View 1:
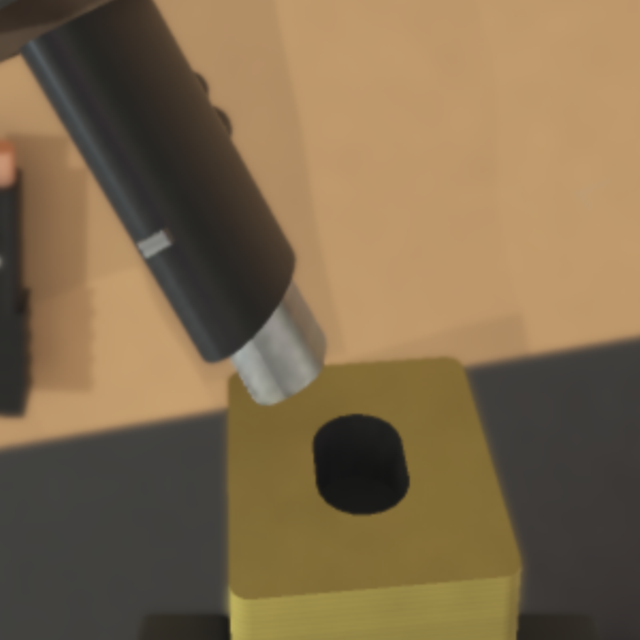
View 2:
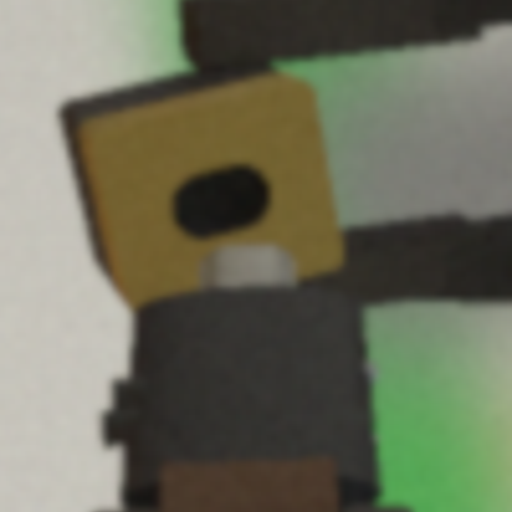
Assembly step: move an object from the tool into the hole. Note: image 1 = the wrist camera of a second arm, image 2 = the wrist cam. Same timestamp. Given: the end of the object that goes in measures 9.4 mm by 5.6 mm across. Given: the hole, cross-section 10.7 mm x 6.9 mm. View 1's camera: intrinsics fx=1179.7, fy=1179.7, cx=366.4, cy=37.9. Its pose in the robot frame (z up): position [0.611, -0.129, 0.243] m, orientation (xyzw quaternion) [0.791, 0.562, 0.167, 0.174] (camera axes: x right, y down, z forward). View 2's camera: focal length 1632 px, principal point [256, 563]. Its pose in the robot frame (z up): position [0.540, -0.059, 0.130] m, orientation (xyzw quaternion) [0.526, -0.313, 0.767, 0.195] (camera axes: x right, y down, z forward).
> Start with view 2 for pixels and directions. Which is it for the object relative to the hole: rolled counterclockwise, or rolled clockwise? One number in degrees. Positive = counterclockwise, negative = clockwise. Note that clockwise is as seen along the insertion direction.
-5
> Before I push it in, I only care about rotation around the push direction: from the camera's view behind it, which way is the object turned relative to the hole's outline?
Clockwise
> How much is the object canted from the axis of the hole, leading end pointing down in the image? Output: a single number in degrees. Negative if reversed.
-30
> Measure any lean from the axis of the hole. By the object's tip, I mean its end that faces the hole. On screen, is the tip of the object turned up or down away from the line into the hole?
up
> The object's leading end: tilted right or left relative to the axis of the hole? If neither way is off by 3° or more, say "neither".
right
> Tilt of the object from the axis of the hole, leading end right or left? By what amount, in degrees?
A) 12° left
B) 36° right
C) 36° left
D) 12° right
D
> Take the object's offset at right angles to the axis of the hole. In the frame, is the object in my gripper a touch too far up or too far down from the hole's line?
down
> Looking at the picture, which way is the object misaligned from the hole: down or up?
Down
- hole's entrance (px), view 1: [360, 461]
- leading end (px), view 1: [293, 372]
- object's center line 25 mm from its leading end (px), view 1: [120, 72]
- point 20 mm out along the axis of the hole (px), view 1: [360, 232]
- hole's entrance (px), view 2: [221, 202]
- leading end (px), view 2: [247, 266]
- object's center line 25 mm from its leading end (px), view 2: [249, 459]
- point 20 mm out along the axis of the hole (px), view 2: [272, 242]
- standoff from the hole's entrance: 8 mm
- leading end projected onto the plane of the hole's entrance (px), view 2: [227, 248]
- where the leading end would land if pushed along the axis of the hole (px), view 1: [295, 463]
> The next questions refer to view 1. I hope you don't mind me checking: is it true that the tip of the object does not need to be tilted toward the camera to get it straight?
Yes
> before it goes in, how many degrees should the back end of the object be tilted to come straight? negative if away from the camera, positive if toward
+17°
